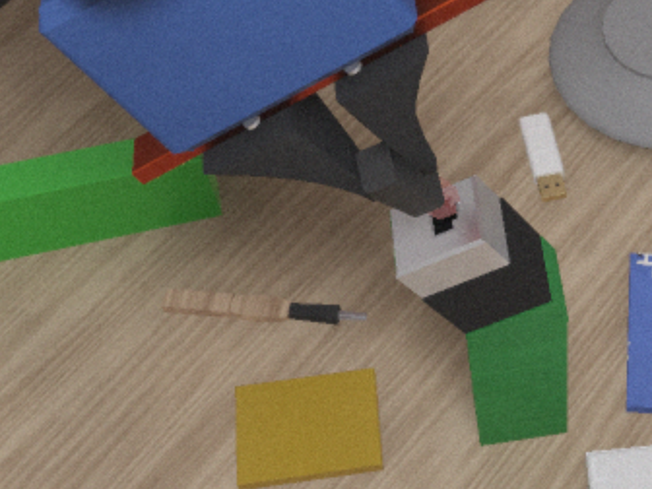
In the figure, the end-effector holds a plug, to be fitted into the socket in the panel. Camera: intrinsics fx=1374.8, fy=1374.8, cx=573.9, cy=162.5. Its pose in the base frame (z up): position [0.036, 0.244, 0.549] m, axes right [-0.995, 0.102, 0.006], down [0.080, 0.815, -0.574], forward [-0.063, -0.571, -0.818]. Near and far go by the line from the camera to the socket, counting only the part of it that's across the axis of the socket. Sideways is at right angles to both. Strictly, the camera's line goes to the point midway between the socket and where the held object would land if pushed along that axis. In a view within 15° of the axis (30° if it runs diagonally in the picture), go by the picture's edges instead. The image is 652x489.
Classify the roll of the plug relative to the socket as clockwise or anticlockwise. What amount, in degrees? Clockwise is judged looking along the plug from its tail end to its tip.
0°
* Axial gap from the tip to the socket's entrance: 0.91 cm
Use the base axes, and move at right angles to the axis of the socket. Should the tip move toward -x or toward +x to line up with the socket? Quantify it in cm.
+x, 0.55 cm
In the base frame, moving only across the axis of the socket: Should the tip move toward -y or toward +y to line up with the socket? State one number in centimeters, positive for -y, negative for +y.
0.01
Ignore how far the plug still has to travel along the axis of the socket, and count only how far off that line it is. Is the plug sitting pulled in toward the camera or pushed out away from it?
Pulled in toward the camera, 3.6 mm.
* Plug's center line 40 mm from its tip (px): (387, 172)
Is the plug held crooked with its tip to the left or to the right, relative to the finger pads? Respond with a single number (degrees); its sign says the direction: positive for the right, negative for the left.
1
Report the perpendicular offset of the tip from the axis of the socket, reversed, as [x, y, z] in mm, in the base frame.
[5.5, -0.1, -2.6]
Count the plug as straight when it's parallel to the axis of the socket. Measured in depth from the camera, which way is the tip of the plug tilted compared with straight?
Away from the camera
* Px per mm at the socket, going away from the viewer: 2.2
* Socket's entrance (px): (441, 217)
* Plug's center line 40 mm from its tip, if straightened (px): (381, 143)
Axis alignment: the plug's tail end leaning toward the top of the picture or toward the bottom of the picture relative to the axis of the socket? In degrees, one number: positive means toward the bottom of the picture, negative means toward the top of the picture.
8
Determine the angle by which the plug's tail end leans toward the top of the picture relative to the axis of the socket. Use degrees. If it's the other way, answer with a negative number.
-8
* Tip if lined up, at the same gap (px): (428, 205)
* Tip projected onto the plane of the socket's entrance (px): (457, 212)
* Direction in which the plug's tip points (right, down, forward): [0.35, 0.24, 0.91]
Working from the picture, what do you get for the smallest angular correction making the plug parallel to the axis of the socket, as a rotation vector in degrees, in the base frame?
[14, 1, -6]
